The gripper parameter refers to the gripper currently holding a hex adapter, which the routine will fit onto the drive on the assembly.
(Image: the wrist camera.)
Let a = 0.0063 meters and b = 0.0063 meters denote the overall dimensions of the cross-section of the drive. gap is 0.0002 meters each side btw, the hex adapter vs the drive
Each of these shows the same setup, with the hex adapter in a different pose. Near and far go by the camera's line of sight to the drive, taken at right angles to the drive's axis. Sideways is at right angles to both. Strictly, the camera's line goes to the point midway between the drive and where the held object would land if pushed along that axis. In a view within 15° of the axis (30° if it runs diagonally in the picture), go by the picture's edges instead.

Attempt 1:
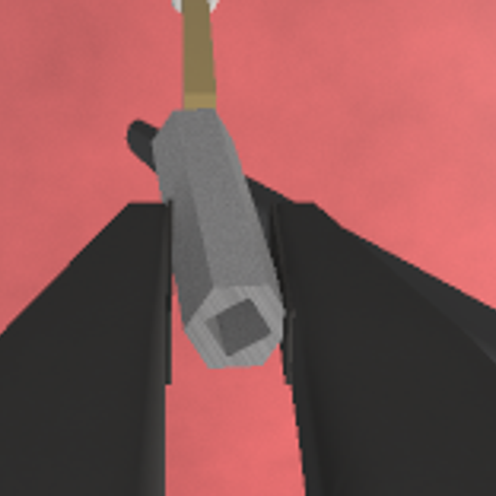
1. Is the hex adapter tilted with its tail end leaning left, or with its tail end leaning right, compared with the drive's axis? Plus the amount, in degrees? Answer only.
right, 7 deg

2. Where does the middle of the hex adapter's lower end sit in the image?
[192, 140]

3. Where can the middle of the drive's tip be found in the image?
[200, 108]

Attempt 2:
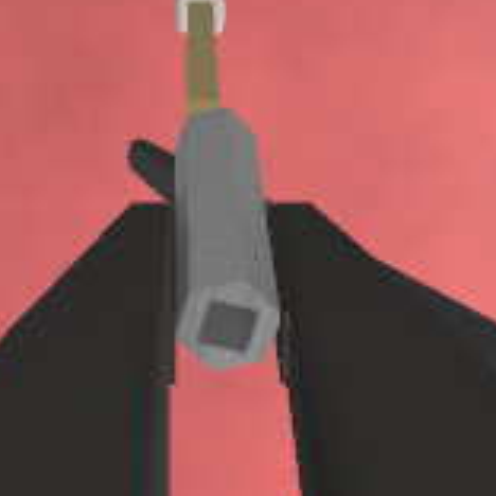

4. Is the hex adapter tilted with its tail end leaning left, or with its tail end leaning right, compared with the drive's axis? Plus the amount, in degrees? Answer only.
right, 1 deg

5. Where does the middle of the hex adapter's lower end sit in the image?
[214, 140]

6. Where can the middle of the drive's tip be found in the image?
[202, 115]

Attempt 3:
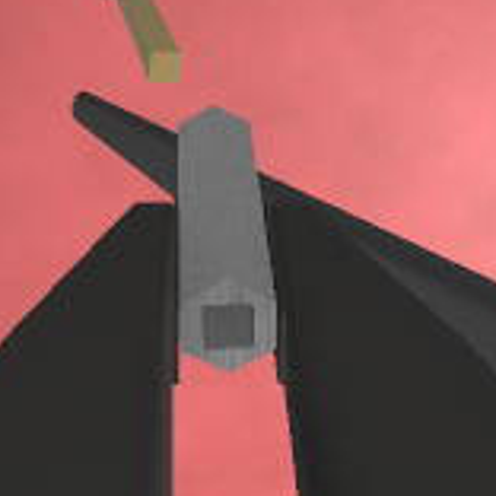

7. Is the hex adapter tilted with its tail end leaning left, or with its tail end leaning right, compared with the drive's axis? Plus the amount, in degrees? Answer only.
left, 11 deg

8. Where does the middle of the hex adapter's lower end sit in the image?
[214, 140]

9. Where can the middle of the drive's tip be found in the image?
[165, 67]

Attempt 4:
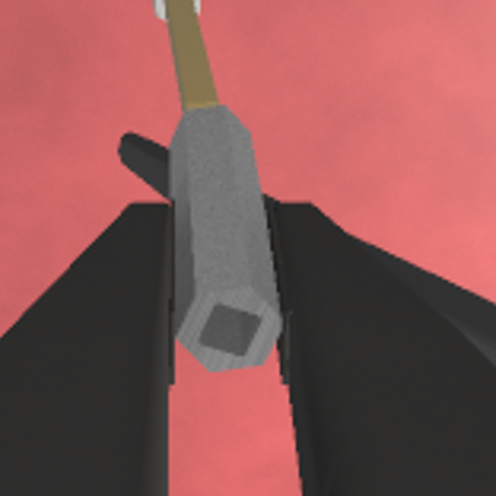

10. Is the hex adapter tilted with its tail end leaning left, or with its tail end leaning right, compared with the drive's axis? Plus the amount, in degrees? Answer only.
left, 3 deg

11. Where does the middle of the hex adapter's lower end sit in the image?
[209, 137]

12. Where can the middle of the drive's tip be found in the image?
[202, 118]

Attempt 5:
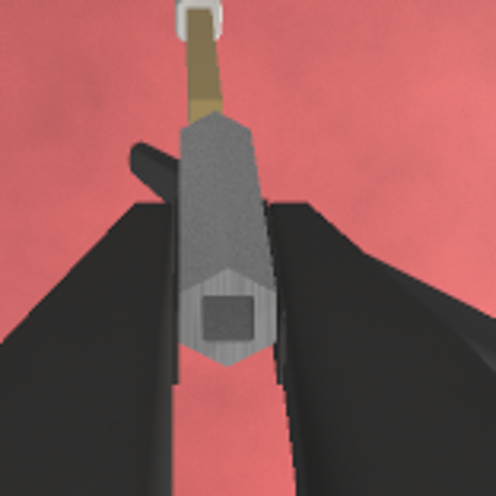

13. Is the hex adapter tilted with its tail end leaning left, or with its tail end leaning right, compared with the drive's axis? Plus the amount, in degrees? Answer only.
0 deg

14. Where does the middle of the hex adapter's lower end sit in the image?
[215, 147]

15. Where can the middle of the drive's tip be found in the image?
[205, 116]

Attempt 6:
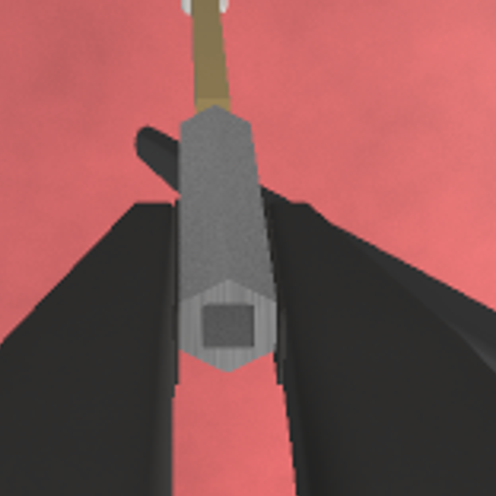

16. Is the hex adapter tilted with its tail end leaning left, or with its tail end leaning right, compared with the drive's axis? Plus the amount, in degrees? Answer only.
0 deg

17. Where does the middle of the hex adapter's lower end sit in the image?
[214, 140]

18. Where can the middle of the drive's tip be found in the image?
[212, 114]

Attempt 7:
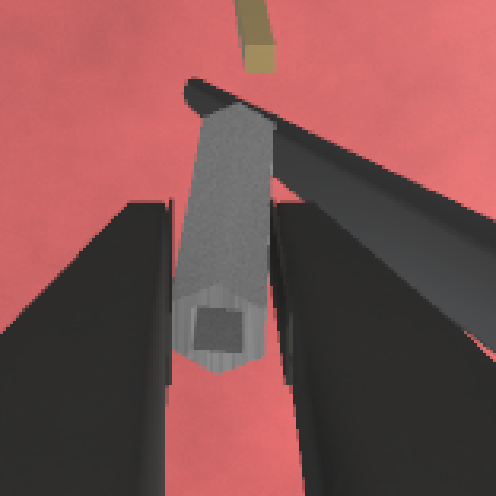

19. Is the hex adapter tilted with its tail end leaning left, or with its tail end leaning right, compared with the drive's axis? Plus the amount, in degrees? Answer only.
left, 7 deg

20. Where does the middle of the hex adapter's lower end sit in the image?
[238, 137]

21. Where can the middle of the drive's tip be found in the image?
[260, 59]

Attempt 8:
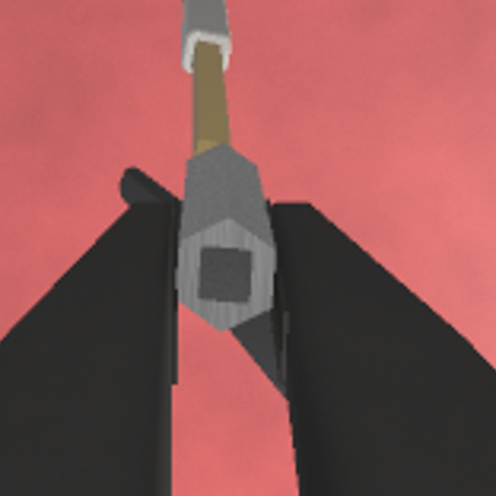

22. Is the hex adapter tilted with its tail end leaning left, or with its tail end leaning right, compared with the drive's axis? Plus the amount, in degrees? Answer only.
0 deg

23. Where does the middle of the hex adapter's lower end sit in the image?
[220, 183]

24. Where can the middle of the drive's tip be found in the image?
[211, 157]
